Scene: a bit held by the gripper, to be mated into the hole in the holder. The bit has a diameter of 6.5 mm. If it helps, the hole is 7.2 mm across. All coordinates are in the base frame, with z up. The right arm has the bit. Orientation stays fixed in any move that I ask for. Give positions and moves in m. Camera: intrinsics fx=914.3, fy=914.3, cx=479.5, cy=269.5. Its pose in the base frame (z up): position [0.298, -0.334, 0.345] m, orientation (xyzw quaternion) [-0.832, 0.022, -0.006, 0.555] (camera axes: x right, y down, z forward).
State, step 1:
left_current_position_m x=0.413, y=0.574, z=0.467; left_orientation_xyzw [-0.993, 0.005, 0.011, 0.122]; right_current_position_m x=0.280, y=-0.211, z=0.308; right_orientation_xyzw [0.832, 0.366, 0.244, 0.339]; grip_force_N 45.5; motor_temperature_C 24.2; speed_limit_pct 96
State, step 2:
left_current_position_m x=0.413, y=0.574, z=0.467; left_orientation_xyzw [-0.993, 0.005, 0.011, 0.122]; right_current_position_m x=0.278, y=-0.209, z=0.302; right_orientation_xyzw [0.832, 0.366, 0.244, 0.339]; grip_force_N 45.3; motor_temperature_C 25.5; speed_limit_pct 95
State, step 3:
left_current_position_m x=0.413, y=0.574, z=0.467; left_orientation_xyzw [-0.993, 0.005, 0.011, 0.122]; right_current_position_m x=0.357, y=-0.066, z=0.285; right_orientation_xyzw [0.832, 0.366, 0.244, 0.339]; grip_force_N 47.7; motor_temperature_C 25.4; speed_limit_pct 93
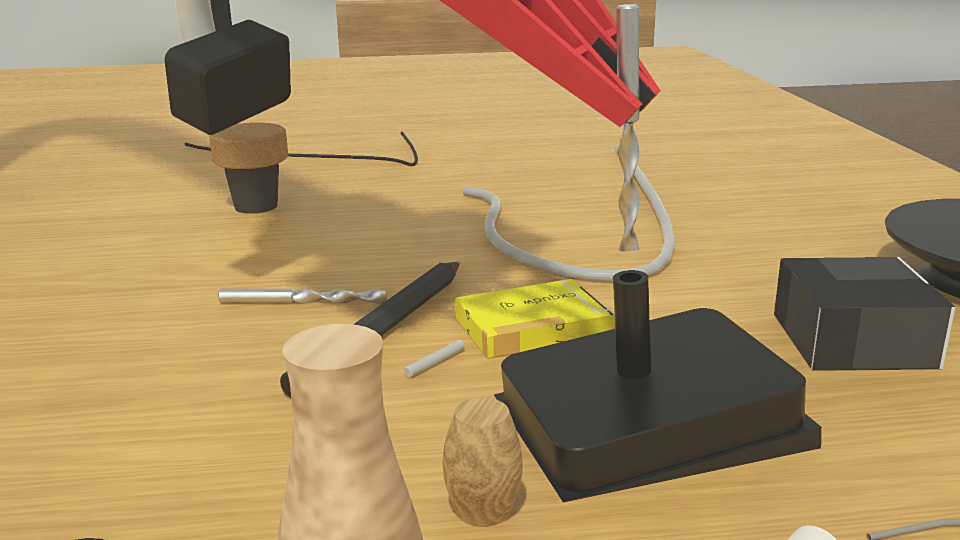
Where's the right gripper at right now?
x=0.357, y=-0.066, z=0.285
